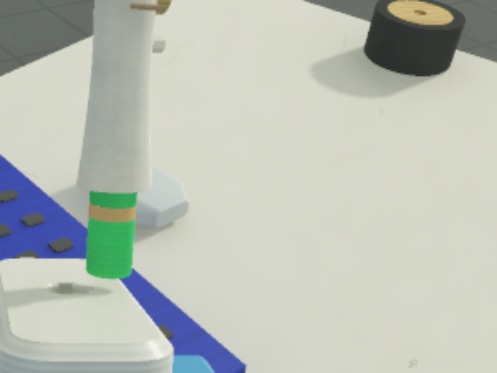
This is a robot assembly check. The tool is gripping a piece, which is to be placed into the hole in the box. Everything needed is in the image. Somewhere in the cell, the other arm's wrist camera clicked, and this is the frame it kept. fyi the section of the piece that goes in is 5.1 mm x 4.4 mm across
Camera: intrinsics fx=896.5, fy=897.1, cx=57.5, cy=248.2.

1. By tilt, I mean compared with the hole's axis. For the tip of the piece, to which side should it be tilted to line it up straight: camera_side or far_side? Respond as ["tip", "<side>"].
["tip", "camera_side"]
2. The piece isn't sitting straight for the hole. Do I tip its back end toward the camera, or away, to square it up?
Away
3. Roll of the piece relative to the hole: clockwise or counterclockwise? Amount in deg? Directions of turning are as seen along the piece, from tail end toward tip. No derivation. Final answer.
22° counterclockwise
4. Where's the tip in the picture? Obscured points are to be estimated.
(108, 272)
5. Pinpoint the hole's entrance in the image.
(68, 288)
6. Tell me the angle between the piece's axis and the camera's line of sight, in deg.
73
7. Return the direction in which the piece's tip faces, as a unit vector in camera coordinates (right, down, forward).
[-0.04, 0.96, 0.28]
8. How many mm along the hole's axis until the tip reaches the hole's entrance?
1.7 mm
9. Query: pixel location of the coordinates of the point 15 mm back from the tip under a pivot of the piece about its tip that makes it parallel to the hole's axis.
(115, 114)
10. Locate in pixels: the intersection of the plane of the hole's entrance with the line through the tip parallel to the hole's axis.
(107, 289)
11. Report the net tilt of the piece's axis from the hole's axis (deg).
6
